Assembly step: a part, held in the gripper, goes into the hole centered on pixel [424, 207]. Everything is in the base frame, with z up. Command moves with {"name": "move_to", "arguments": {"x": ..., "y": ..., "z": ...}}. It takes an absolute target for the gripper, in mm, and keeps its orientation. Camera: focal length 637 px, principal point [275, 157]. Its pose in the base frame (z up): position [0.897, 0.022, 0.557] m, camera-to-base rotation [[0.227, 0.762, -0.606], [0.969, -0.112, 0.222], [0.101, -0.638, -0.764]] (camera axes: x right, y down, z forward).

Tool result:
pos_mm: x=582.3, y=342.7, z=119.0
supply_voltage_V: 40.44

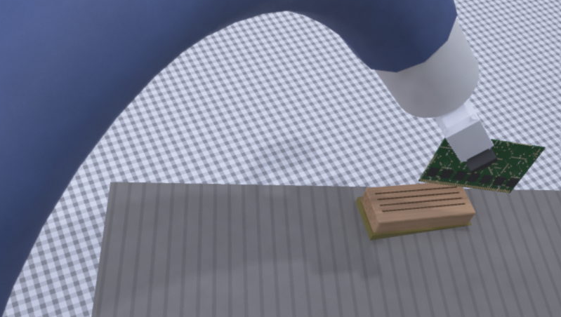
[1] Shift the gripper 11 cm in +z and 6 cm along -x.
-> {"name": "move_to", "arguments": {"x": 522.3, "y": 342.7, "z": 229.0}}
